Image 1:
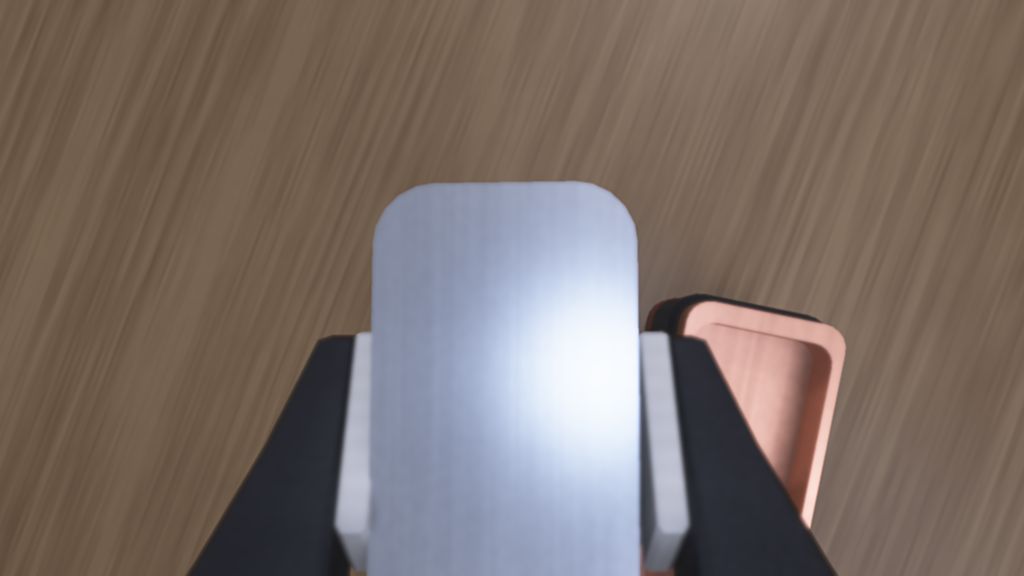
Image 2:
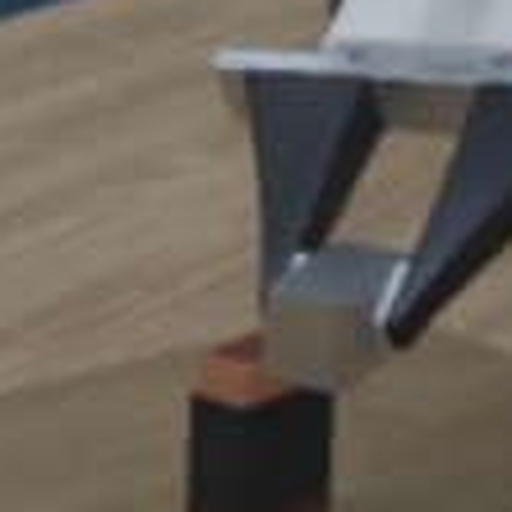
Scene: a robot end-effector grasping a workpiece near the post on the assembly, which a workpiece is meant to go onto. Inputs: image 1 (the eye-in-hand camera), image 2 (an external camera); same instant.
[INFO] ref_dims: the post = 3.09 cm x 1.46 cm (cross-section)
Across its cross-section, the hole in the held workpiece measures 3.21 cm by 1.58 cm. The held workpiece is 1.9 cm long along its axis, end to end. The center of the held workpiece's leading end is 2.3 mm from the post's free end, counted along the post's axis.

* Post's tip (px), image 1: x=736, y=477
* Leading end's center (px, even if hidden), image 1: x=523, y=416
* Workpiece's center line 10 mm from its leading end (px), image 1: x=513, y=421
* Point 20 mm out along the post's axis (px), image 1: x=779, y=524
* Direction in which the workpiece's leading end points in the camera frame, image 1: [0.09, 0.09, 0.99]
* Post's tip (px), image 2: x=265, y=344
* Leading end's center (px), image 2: x=338, y=358
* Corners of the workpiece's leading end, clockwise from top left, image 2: x=256, y=377, x=332, y=322, x=417, y=338, x=344, y=396
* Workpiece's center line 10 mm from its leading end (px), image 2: x=340, y=312
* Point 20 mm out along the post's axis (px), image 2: x=269, y=252
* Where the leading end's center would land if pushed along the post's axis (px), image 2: x=338, y=368
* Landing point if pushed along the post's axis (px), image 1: x=525, y=413

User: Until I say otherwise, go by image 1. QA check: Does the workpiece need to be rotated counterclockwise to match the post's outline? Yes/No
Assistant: No

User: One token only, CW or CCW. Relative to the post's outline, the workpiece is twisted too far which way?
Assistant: CCW

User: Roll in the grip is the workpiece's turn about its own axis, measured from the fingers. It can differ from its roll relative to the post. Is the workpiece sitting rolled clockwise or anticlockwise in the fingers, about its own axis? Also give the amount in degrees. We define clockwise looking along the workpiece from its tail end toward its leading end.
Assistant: 0 degrees

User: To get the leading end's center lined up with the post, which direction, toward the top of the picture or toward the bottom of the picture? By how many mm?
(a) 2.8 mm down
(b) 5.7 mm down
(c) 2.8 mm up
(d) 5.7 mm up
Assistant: b

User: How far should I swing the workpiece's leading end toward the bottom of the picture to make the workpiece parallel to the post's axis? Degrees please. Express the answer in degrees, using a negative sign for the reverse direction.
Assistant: -3

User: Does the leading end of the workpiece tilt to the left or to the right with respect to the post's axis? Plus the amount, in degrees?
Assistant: 1 degree right

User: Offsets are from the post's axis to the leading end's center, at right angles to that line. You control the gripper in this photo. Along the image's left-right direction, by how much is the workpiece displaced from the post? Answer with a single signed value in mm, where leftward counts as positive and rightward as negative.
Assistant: +19.5 mm

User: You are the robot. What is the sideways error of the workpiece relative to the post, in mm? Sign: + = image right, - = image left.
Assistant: -19.5 mm

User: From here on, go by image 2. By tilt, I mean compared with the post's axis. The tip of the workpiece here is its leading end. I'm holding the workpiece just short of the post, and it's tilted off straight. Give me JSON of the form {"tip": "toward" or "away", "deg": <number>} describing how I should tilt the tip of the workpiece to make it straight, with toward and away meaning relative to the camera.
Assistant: {"tip": "toward", "deg": 3}

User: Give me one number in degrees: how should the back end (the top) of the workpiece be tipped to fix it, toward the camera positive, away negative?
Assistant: -3°
